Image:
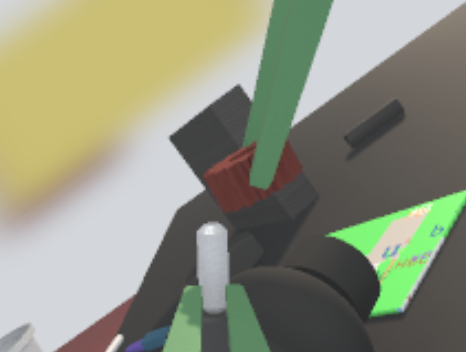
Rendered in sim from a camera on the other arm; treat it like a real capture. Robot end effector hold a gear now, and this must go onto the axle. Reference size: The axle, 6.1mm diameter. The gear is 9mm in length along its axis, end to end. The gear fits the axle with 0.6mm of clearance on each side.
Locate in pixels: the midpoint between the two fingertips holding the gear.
[250, 182]
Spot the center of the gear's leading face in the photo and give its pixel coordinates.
[262, 189]
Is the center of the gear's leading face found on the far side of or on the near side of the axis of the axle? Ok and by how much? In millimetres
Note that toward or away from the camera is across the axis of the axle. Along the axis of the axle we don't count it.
Unclear from this view: probably between 8.0 mm to the far side and 18.0 mm to the far side. I'd look again from closer, or from another side.
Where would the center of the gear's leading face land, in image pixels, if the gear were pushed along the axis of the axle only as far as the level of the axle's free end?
[262, 210]
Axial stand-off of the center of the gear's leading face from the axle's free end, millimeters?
4.8 mm
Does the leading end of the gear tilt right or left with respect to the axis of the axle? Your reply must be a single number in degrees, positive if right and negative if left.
27
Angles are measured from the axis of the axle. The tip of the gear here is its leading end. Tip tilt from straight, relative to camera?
5° away from the camera.
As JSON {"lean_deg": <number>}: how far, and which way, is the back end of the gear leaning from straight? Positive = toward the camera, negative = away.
{"lean_deg": 5}
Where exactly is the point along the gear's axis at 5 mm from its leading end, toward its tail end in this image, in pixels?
[251, 170]
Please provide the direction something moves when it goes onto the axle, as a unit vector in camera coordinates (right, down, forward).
[0.03, 1.00, 0.05]
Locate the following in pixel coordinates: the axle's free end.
[211, 224]
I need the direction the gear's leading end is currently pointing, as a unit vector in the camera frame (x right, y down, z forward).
[0.49, 0.87, 0.09]
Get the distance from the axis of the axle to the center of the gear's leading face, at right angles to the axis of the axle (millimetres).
18.9
